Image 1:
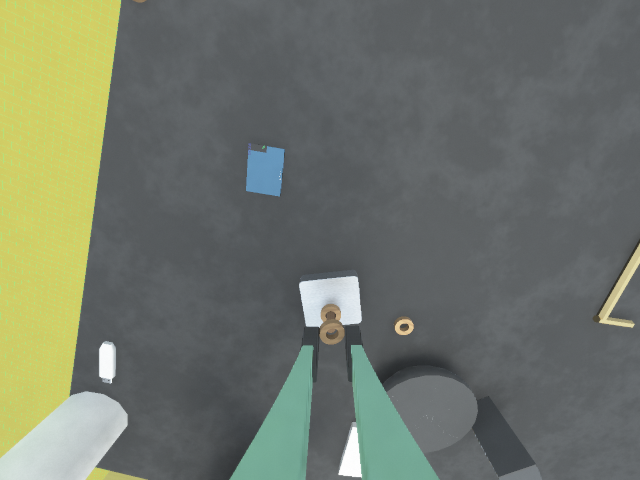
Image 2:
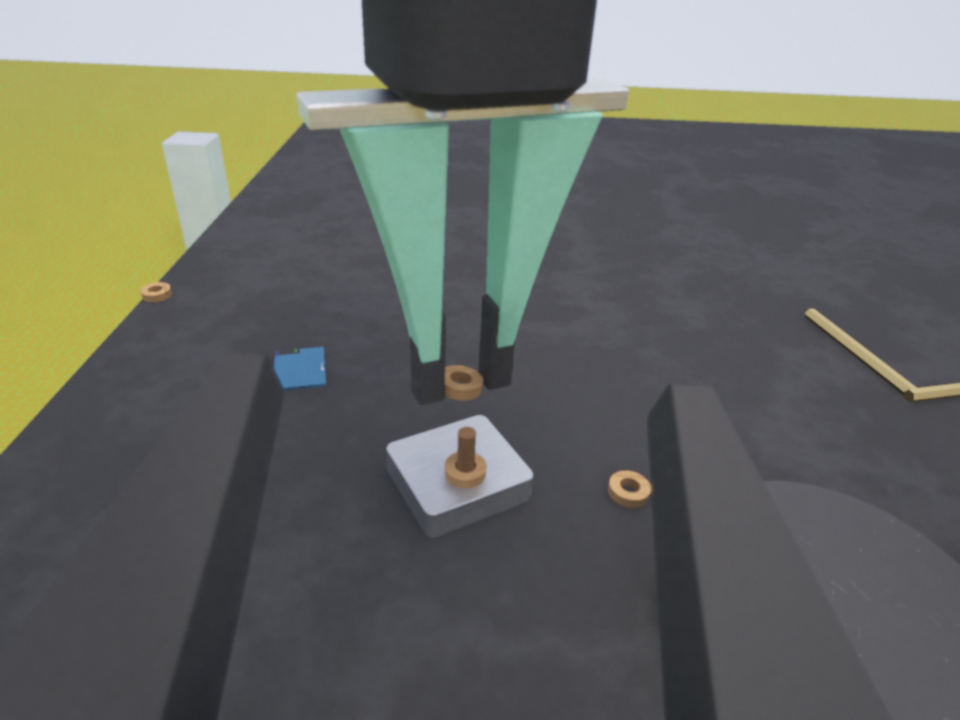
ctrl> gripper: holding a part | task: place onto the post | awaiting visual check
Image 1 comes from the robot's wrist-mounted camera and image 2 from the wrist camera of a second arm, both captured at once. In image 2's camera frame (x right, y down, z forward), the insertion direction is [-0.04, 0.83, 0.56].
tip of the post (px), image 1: [330, 328]
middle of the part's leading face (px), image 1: [331, 329]
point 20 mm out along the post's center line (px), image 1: [331, 348]
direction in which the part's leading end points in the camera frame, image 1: [-0.14, -0.31, 0.94]
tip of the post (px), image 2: [467, 432]
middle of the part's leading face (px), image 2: [459, 388]
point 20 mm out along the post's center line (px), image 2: [468, 388]
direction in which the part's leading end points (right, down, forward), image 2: [-0.16, 0.84, 0.52]
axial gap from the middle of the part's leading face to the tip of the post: 13 mm
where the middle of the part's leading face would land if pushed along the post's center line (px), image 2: [458, 416]
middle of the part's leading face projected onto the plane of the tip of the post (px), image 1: [331, 317]
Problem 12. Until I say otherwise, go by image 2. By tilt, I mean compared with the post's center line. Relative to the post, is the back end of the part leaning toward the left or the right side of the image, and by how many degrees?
Toward the right side, 7 degrees
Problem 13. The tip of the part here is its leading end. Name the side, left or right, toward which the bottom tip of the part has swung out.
left
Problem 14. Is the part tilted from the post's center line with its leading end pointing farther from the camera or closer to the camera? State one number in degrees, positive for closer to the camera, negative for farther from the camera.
2
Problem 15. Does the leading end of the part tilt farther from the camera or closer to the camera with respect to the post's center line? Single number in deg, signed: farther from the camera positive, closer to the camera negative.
-2
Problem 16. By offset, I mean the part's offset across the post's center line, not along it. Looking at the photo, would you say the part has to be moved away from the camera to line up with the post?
No
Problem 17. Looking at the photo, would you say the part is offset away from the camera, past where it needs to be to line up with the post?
Yes
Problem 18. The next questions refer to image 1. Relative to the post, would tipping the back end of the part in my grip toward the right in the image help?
No
